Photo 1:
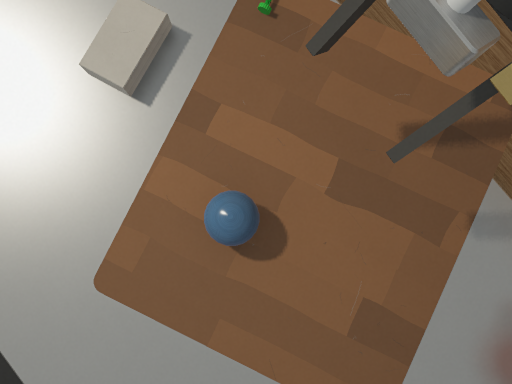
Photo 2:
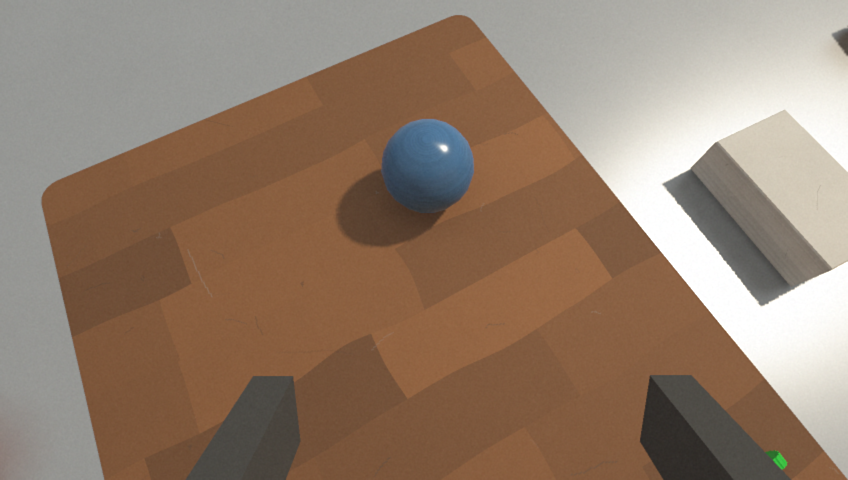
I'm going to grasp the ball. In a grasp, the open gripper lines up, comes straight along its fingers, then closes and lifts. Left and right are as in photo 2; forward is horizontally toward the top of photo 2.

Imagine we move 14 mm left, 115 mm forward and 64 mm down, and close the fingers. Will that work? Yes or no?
No

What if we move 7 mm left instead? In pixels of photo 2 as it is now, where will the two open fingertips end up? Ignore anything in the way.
(272, 406) and (616, 406)

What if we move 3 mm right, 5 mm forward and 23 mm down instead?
(329, 394) and (620, 393)

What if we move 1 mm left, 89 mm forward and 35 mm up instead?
(295, 74) and (632, 68)

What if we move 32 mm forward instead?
(309, 296) and (622, 294)
